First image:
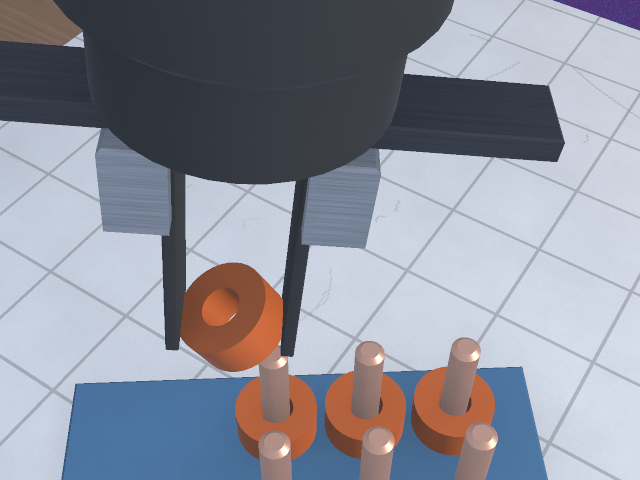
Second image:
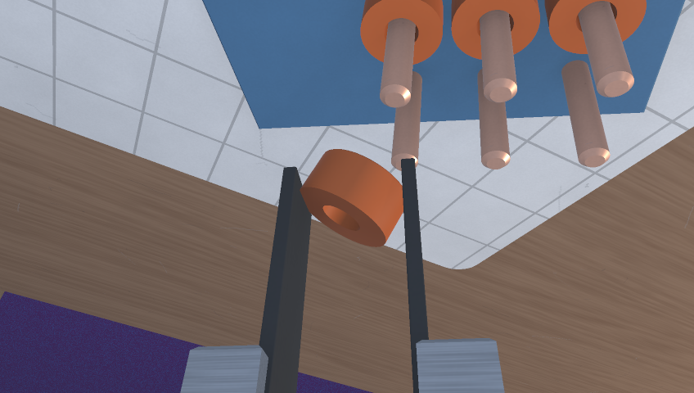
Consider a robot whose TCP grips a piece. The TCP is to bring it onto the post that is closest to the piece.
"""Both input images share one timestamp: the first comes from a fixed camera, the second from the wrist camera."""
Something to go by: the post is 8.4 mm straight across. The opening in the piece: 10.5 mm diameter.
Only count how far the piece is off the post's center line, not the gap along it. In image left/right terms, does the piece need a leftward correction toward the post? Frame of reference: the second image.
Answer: No
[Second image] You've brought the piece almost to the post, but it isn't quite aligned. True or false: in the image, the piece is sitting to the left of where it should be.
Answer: True
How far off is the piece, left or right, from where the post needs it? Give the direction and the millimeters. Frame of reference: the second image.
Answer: 5.4 mm left
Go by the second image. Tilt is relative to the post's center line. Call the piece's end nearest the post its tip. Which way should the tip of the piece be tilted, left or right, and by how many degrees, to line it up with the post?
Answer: Left, 23 degrees
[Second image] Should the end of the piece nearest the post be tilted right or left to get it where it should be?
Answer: left
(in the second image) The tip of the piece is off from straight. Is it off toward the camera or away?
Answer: toward
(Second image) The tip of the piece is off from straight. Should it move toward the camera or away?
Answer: away
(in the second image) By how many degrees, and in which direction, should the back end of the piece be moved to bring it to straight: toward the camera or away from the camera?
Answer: 12°, toward the camera
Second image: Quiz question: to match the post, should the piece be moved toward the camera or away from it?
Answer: Toward it
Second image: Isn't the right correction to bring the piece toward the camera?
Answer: Yes
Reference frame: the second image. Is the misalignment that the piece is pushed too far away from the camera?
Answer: Yes
